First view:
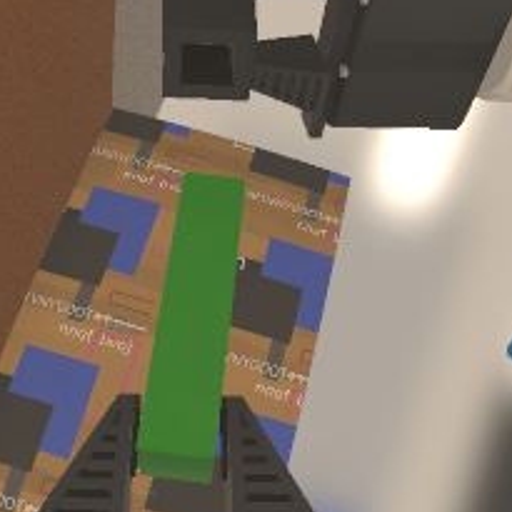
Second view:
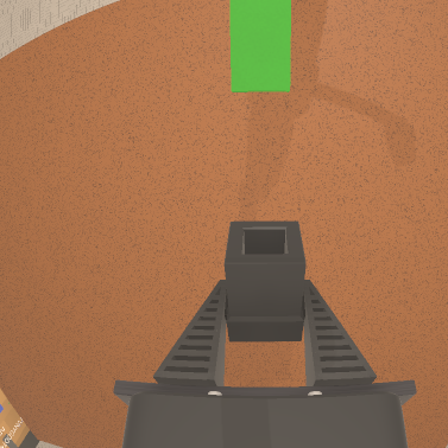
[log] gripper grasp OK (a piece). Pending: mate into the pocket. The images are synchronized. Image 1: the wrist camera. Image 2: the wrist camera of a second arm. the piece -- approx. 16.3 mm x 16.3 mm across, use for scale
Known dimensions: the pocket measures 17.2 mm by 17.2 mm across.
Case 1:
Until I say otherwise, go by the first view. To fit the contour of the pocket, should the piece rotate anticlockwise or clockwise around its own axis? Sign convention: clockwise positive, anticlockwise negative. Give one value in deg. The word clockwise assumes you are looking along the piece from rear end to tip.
1
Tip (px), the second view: (260, 91)
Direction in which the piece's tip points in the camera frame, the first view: [0.12, -0.91, 0.41]
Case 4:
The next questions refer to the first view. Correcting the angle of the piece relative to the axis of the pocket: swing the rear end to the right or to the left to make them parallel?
Right
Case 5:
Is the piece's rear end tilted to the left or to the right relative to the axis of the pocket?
Left
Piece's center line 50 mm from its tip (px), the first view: (191, 352)
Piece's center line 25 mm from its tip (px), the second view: (260, 14)
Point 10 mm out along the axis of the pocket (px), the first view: (208, 85)
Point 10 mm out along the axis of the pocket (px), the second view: (264, 217)
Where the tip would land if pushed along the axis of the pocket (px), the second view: (261, 242)
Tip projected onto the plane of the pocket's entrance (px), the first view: (213, 69)
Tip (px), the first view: (213, 194)
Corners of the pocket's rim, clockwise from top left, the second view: (243, 228), (285, 227), (288, 252), (241, 253)
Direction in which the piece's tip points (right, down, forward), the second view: [0.00, 0.81, 0.59]
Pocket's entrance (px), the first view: (208, 66)
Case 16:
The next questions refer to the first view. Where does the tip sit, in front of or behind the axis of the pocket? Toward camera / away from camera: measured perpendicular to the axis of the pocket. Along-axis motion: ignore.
Behind
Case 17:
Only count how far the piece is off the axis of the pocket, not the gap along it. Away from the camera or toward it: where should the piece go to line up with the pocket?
Toward it
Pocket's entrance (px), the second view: (264, 239)
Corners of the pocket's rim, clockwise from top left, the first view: (182, 44), (236, 47), (232, 87), (180, 85)
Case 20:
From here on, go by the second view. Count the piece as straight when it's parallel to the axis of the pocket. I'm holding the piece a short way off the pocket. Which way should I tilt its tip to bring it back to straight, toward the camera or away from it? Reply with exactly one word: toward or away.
away
